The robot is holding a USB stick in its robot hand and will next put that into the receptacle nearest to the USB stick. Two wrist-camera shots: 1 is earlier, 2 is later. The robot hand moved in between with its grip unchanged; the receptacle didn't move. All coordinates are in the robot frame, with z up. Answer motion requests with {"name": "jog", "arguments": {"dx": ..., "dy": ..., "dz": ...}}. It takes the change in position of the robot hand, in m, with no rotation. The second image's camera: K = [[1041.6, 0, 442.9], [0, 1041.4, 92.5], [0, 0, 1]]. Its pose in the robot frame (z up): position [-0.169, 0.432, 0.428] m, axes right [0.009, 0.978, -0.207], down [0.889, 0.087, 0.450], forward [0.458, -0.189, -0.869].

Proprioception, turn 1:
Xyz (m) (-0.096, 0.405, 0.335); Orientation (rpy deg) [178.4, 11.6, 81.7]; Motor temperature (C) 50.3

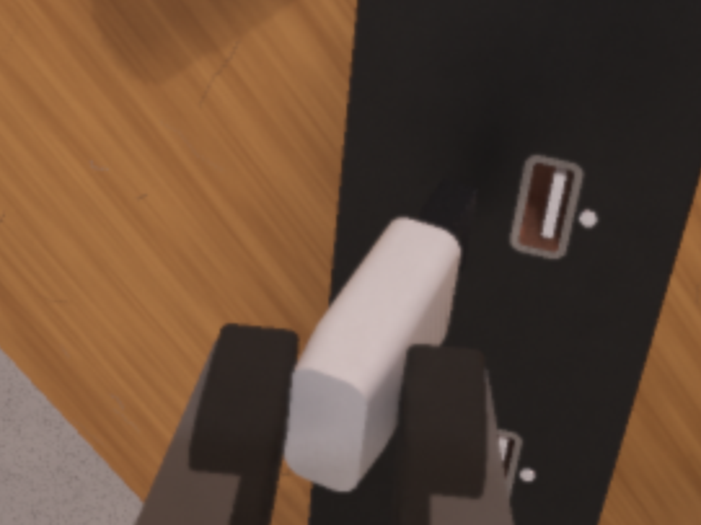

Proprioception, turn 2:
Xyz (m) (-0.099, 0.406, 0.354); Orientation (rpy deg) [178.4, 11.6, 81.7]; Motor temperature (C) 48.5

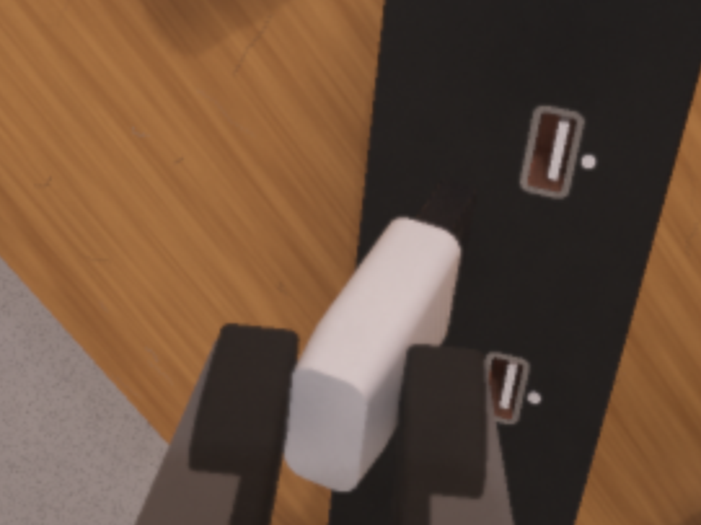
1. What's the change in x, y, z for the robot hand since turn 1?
(-0.003, 0.001, 0.019)
